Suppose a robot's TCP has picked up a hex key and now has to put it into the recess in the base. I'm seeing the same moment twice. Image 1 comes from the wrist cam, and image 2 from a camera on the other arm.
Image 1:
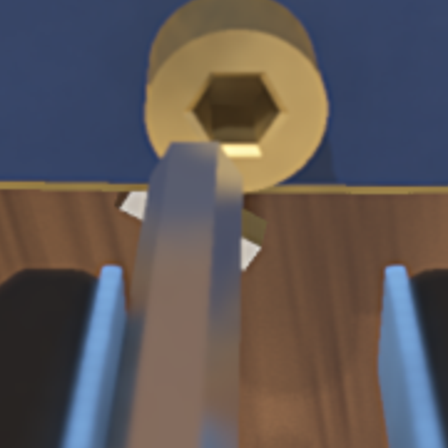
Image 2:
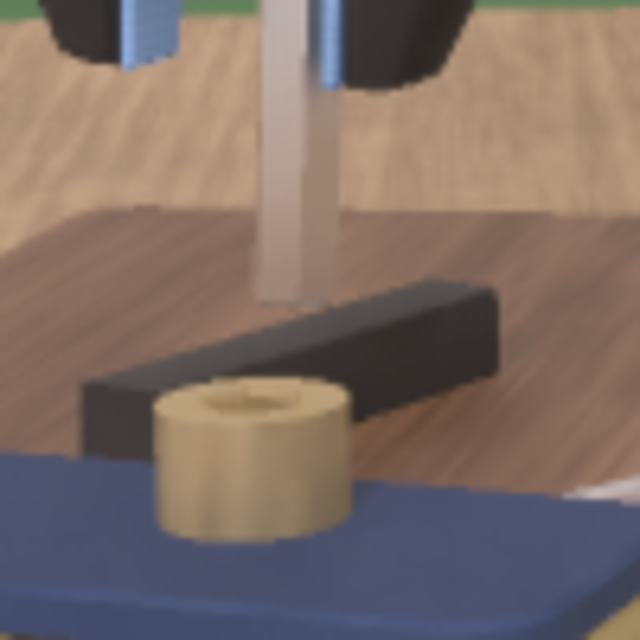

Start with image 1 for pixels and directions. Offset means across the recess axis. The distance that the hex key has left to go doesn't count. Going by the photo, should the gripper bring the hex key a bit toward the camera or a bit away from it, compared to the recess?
A bit toward the camera, 1.0 mm.
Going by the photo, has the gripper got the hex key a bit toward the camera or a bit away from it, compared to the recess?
A bit away from the camera, 1.0 mm.
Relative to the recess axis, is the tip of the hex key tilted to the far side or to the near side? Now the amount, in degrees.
0 deg
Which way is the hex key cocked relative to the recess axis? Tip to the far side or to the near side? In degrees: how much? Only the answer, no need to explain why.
0 deg
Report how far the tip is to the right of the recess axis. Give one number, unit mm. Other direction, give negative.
-3.9
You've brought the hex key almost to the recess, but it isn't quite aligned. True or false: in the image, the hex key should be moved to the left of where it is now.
False
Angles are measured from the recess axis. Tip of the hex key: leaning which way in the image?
Right
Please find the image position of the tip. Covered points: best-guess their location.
(196, 174)
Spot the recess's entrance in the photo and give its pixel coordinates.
(236, 114)
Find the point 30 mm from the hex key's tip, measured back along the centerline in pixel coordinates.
(174, 409)
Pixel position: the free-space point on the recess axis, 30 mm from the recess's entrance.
(256, 307)
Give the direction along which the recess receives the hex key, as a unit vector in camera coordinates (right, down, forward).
[-0.06, -0.42, 0.91]
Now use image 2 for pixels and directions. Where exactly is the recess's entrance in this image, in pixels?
(251, 400)
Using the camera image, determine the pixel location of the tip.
(294, 300)
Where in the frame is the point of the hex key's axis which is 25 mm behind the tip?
(301, 24)
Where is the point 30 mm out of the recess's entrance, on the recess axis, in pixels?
(242, 70)
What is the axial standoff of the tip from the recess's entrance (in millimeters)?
9.1 mm
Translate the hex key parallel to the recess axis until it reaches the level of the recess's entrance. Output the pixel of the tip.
(296, 400)
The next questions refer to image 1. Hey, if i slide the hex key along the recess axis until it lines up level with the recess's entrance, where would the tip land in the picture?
(195, 126)
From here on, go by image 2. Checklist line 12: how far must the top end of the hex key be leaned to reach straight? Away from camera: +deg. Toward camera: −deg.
2°
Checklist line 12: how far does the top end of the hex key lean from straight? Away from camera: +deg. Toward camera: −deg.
-2°
